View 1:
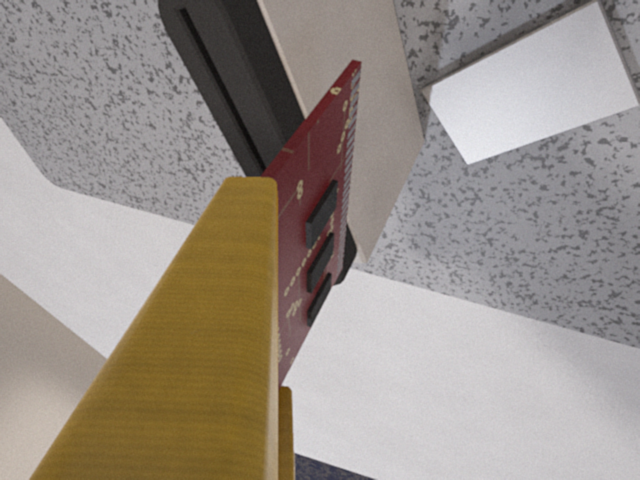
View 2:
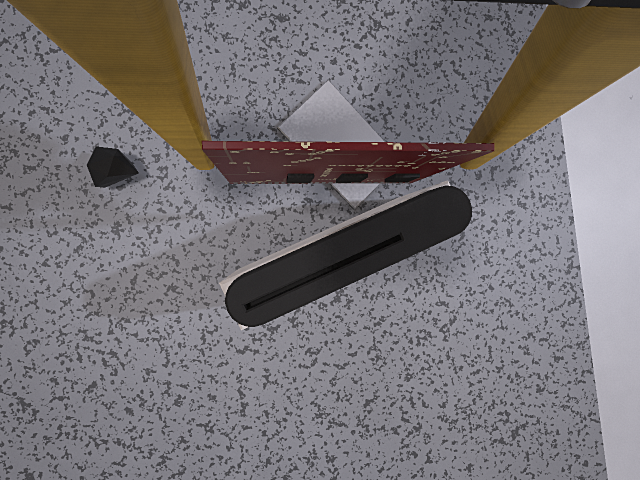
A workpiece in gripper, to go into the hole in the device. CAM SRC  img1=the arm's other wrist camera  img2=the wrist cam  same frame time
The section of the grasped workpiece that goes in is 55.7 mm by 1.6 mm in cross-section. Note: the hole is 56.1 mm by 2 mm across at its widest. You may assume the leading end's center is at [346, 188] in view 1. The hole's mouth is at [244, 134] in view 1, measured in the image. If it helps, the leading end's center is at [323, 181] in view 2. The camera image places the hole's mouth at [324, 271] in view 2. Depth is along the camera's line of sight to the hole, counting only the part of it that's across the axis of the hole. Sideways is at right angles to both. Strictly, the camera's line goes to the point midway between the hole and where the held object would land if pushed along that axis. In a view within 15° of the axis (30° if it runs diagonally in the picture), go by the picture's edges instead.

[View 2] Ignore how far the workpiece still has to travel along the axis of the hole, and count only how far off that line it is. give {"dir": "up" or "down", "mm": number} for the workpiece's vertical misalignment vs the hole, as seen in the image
{"dir": "up", "mm": 28.4}

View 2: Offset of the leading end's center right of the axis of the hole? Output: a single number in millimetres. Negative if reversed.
-1.2

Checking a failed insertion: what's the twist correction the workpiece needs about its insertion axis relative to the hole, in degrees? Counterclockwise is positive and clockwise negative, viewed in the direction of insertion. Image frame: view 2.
23°

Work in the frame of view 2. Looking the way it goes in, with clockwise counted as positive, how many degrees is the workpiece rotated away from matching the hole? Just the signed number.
+23

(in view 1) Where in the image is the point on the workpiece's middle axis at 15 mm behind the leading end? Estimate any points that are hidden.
[315, 240]

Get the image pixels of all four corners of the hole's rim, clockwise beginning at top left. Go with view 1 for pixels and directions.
[178, 13], [185, 10], [292, 221], [286, 221]

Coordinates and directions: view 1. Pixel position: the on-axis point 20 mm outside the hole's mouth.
[195, 188]

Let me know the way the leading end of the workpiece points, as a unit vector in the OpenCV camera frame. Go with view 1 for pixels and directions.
[0.42, -0.71, 0.57]

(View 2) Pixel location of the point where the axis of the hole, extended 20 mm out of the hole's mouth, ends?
[332, 277]

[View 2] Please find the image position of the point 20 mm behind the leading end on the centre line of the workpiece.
[332, 170]

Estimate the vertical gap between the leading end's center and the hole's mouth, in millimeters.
7.3

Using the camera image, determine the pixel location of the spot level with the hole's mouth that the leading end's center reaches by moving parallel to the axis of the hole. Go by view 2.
[320, 184]

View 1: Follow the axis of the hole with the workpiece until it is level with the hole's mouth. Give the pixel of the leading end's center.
[359, 166]

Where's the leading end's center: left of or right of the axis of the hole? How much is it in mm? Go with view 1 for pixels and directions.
24.6 mm right

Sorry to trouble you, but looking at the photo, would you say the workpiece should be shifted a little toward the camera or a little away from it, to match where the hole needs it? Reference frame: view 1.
away
